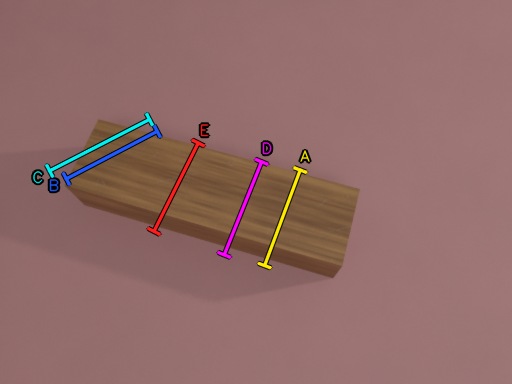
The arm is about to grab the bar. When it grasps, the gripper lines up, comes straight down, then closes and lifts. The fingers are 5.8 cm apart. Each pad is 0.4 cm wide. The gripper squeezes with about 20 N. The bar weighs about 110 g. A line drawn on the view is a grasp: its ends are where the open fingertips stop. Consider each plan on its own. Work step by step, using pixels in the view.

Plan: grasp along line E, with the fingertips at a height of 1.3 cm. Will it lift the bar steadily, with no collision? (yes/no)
Open fingertips: (153, 231) and (198, 142)
Way in: clear.
The fingers overlap it by 1.6 cm from their tips.
Width at the pads: 4.2 cm
Once gripped, the pads press on it head-on.
Weight: about 110 g
Center of mass: (214, 197), 2.3 cm horizontally from the middle of where it's gripped
The pads can hold that.
Answer: yes

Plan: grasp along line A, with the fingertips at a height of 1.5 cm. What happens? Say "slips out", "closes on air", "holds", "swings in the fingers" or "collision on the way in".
Open fingertips: (264, 265) and (300, 170)
Way in: clear.
The fingers overlap it by 1.4 cm from their tips.
Width at the pads: 4.2 cm
Once gripped, the pads press on it head-on.
Weight: about 110 g
Center of mass: (214, 197), 3.9 cm horizontally from the middle of where it's gripped
The pads can hold that.
Answer: holds
